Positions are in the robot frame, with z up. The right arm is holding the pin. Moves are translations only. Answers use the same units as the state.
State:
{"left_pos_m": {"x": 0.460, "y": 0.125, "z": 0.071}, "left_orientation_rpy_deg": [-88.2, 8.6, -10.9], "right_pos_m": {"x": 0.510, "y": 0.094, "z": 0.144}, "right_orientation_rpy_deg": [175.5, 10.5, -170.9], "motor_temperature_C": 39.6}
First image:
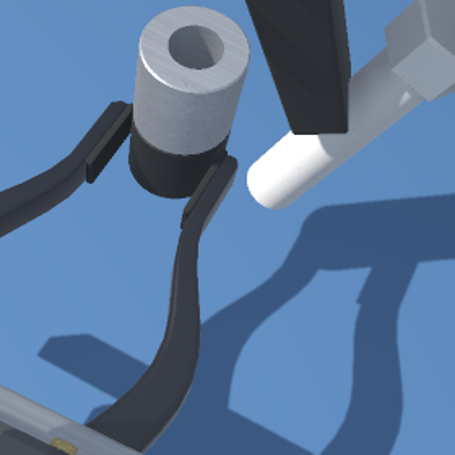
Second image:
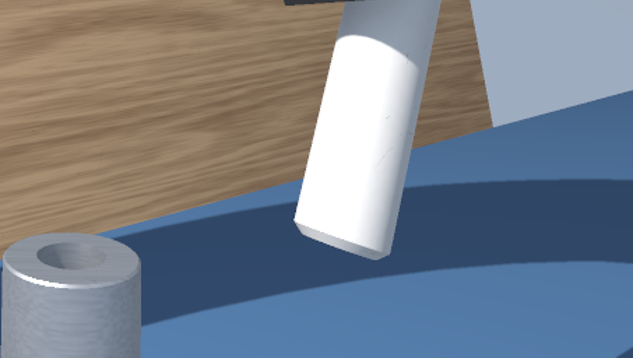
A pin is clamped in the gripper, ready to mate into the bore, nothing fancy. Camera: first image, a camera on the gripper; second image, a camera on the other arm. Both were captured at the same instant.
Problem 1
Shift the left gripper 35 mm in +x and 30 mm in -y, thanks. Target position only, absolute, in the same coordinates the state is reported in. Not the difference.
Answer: {"x": 0.495, "y": 0.095, "z": 0.071}
